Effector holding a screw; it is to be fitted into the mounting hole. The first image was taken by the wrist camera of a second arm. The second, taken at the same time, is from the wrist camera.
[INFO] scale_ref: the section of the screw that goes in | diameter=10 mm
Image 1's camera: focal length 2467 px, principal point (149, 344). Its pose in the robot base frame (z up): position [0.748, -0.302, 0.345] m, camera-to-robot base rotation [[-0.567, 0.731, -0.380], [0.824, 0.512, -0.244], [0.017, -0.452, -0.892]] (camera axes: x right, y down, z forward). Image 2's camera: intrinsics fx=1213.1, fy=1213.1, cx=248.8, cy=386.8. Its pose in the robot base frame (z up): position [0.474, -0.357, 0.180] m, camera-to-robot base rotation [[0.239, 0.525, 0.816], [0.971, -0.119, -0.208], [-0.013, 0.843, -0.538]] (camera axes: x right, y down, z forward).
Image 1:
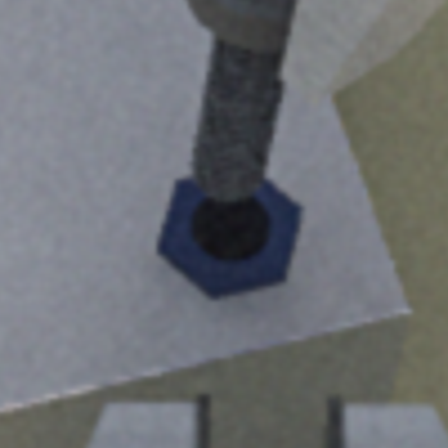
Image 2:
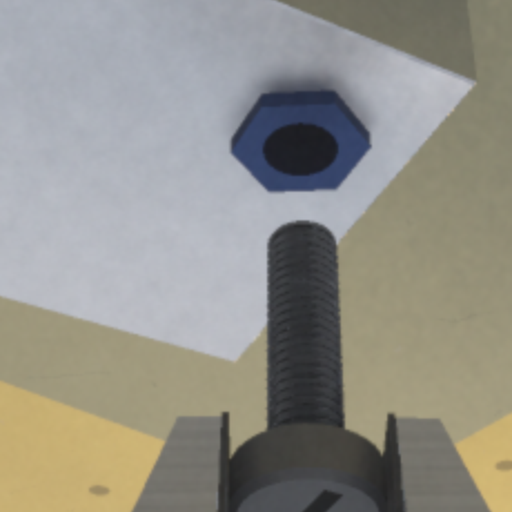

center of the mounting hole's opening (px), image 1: (230, 225)
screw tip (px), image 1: (227, 171)
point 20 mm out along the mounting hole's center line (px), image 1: (237, 148)
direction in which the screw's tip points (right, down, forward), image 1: [-0.08, 0.50, 0.86]
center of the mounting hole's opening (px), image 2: (300, 150)
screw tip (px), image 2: (302, 243)
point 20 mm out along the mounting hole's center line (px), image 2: (302, 256)
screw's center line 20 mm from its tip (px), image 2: (304, 353)
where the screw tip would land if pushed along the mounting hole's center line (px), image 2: (300, 157)
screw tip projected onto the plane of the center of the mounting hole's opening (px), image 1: (222, 233)

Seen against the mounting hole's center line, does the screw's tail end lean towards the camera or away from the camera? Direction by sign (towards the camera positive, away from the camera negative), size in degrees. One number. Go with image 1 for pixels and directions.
-3.6

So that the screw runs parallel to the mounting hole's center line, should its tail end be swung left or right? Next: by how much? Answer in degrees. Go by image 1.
3.4° left

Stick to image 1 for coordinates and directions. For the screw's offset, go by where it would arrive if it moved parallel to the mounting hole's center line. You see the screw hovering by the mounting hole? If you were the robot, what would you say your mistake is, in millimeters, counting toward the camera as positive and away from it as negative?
+1 mm

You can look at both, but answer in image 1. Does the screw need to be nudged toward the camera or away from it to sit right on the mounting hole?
Away from it

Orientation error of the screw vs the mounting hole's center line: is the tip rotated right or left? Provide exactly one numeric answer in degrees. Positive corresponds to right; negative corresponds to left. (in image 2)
-0.3
